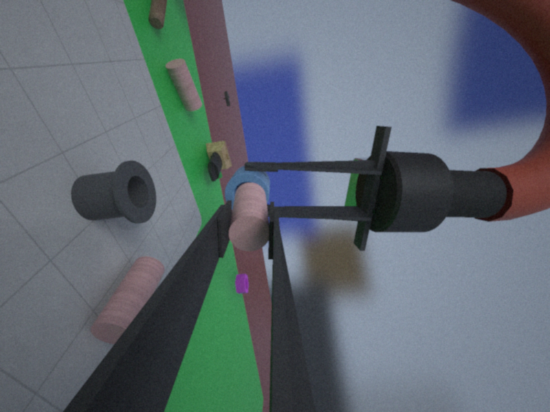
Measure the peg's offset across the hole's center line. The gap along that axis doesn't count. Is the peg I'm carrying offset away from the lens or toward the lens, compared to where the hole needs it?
It's offset toward the lens.

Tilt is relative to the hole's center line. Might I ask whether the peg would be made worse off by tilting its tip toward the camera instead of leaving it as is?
Yes

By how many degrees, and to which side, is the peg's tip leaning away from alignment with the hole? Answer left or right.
6 degrees, left

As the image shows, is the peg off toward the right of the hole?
Yes

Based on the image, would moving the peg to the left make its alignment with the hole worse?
No

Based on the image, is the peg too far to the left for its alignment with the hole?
No
